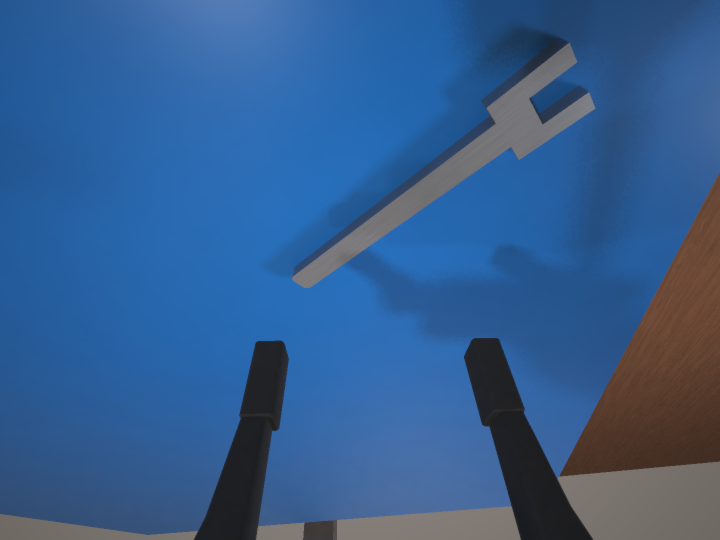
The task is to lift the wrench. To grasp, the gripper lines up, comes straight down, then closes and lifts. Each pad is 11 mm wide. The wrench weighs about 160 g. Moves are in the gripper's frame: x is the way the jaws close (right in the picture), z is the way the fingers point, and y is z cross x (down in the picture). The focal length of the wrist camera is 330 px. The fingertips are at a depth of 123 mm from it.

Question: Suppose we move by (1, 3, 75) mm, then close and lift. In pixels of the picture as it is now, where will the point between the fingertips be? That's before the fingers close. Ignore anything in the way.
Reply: (370, 228)

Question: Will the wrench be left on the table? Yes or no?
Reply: No

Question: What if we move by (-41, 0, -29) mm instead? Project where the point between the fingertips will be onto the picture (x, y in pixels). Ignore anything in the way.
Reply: (248, 432)

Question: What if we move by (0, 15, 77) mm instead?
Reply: (367, 242)

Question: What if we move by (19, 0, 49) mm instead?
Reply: (411, 257)

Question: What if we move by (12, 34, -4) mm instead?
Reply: (400, 397)
